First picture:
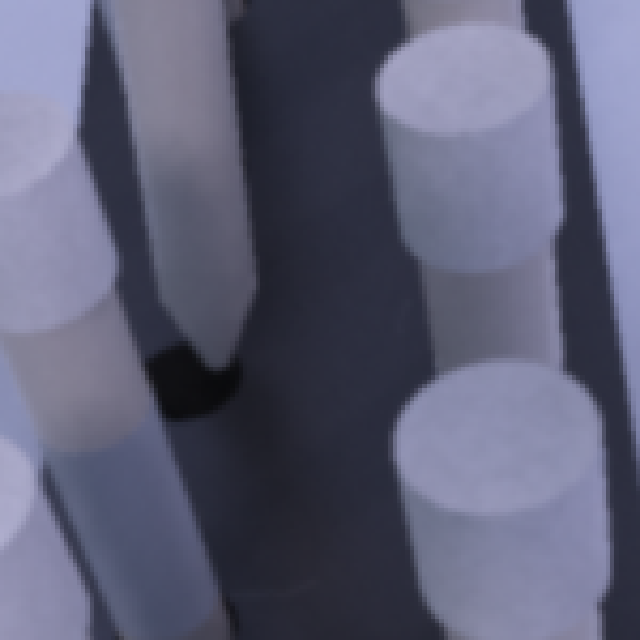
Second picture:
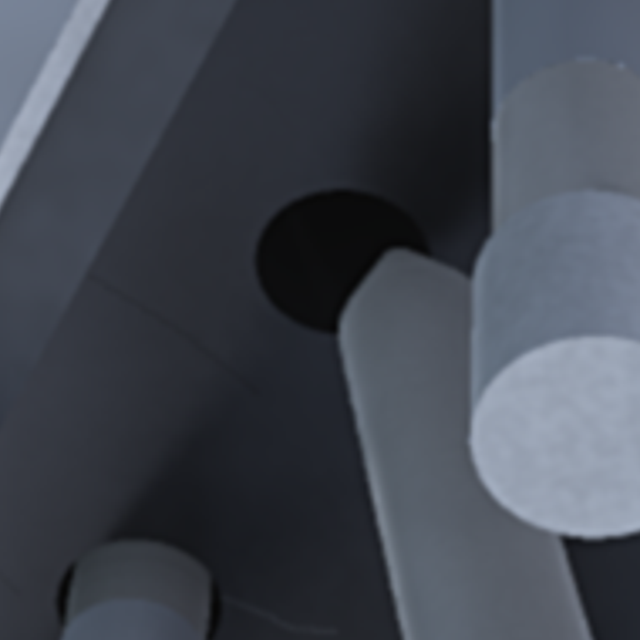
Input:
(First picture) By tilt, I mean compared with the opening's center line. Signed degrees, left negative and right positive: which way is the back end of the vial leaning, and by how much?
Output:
+7°
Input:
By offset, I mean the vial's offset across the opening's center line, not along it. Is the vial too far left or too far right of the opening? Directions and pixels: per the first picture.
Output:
right
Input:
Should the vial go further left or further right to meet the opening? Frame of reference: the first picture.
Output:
left
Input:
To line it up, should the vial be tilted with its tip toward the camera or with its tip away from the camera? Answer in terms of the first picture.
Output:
Tilt it 8° with its tip away from the camera.
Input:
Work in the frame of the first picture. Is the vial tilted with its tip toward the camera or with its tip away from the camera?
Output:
It's tilted 8° with its tip toward the camera.
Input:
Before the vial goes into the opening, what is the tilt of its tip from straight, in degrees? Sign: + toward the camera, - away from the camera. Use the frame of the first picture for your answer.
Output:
+8°
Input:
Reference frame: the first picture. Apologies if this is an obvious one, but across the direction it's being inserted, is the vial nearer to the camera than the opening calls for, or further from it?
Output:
further
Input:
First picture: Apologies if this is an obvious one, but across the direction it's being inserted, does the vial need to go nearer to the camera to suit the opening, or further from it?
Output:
nearer
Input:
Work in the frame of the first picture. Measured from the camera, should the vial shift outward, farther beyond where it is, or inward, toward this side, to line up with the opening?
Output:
Inward
